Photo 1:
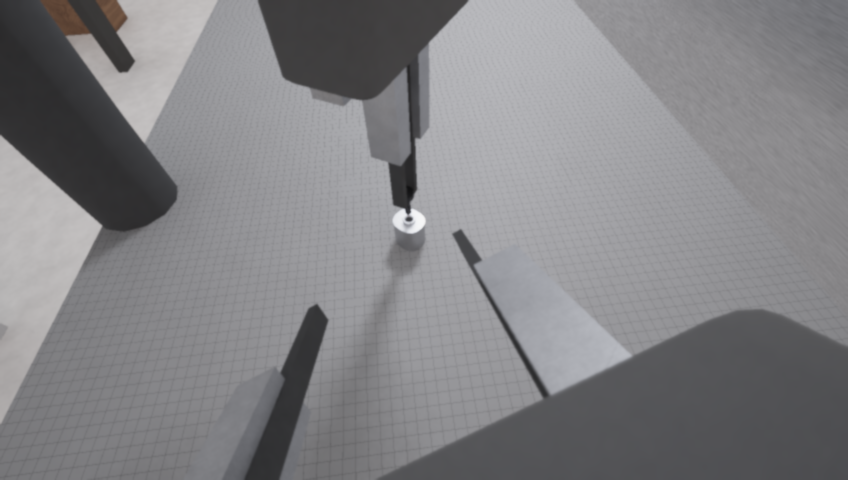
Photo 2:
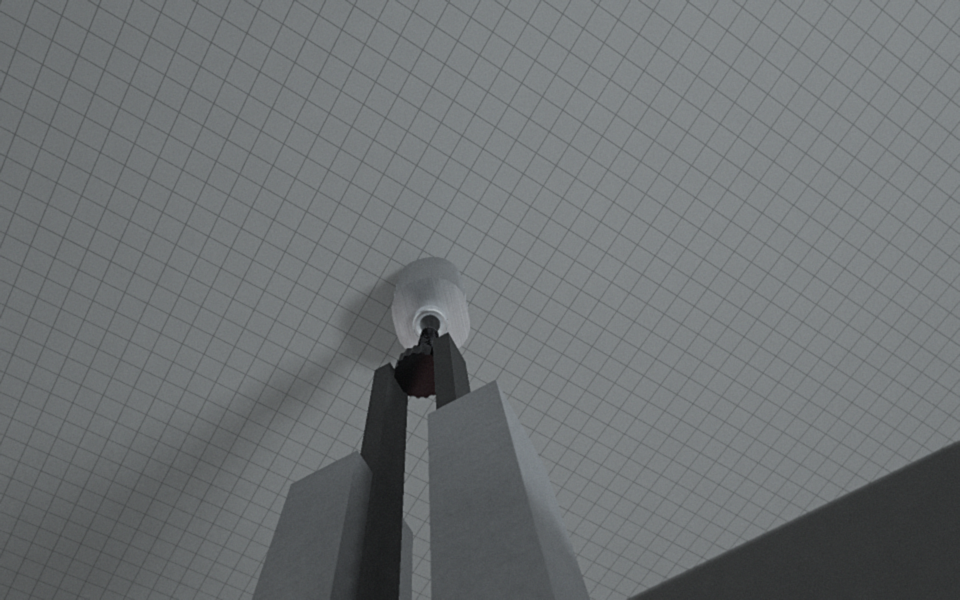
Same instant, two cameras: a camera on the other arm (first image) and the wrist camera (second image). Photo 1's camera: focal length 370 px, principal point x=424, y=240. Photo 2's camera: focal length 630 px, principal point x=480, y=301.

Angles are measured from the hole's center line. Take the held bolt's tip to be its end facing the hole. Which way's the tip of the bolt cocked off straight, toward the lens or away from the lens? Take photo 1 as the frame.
Away
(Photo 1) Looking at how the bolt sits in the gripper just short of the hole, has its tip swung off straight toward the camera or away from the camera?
Its tip has swung 5° away from the camera.
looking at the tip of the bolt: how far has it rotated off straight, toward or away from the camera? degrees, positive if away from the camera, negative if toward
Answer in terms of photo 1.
+5°
